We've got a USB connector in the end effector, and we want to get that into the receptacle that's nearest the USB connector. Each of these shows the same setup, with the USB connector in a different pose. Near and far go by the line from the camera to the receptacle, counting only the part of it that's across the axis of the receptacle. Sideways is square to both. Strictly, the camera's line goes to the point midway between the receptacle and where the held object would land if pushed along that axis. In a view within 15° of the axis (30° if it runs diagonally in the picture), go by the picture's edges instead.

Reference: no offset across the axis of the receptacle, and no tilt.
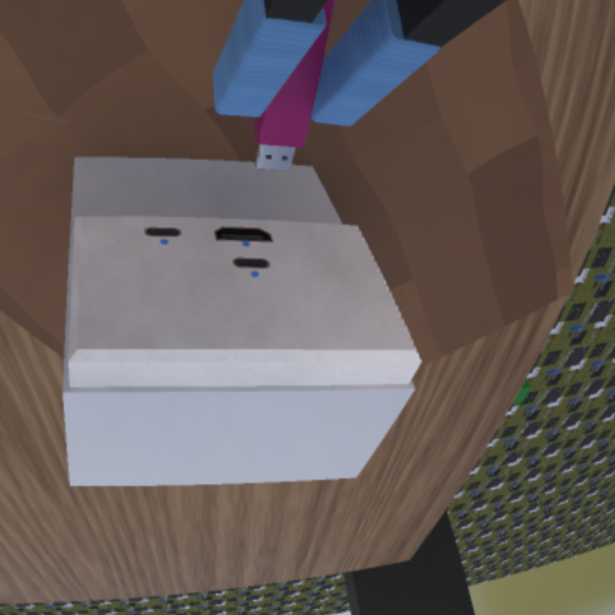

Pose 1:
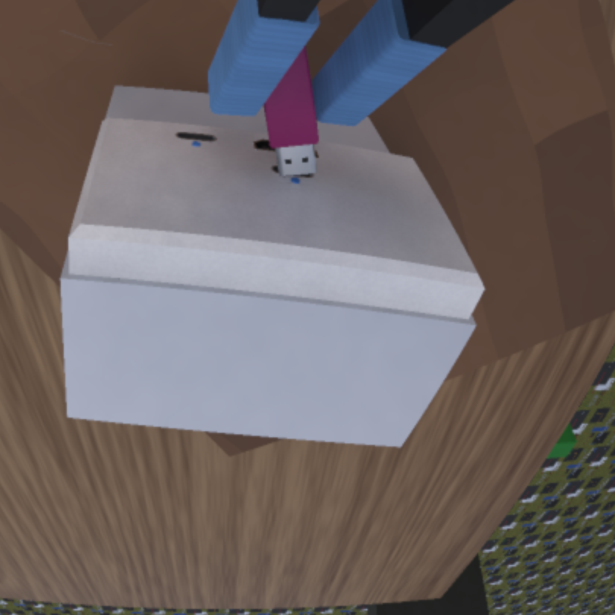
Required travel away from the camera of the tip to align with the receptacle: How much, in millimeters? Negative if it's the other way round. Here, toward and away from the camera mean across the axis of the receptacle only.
+3.0
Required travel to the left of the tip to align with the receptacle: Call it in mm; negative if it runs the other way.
+1.3
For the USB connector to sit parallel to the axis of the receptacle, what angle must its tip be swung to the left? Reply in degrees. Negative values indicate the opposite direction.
+19

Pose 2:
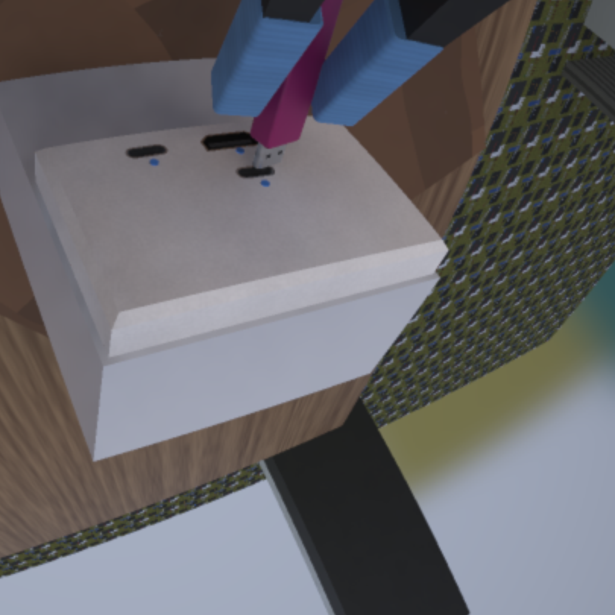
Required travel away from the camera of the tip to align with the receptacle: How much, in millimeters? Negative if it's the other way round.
-2.4
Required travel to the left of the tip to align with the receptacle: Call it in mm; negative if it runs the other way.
+1.8
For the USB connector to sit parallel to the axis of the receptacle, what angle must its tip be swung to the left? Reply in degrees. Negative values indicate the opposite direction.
0
